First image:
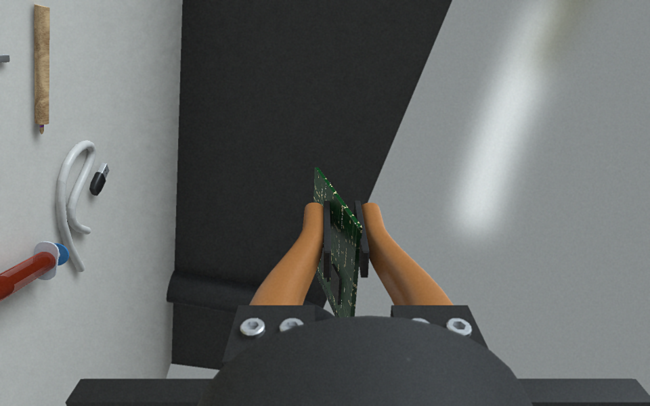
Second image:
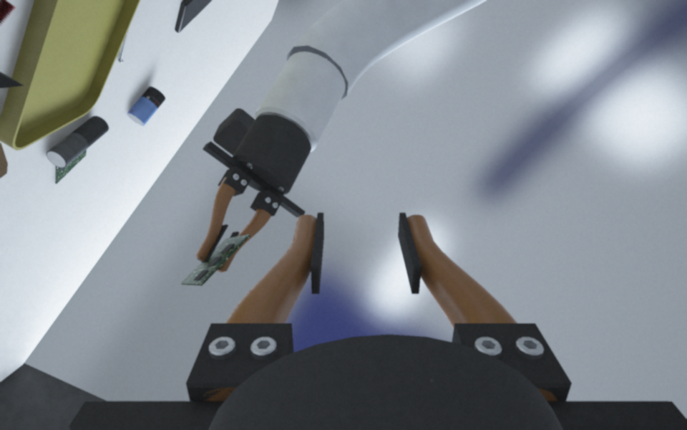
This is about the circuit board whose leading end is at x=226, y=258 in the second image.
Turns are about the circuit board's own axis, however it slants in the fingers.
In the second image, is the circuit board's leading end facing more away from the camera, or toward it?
Toward
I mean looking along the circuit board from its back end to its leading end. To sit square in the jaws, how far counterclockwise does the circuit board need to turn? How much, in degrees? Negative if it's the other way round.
-16
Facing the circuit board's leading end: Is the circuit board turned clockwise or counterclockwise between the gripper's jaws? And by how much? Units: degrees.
16 degrees clockwise
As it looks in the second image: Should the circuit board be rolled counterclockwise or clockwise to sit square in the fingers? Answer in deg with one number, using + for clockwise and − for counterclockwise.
-16
